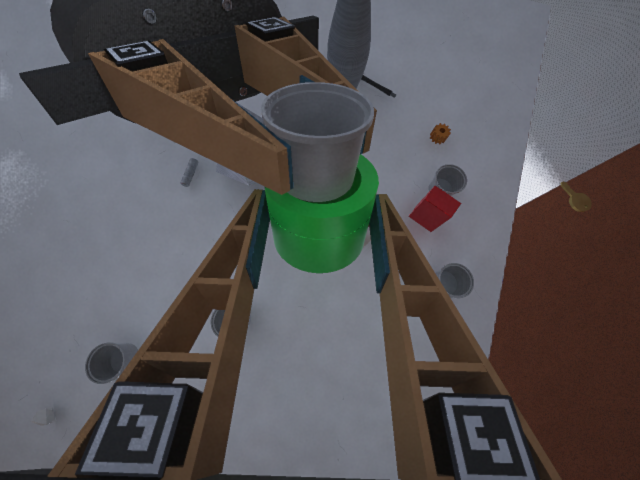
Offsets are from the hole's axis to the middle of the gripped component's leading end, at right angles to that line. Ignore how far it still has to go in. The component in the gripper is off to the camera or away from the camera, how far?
To the camera, 2 mm.
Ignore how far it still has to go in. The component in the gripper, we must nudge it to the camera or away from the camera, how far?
Away from the camera, 2 mm.
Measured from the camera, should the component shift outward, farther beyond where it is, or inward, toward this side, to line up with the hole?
Outward
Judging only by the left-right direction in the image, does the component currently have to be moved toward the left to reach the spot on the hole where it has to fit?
No
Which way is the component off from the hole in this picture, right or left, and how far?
Left, 2 mm
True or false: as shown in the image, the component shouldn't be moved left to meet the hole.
True
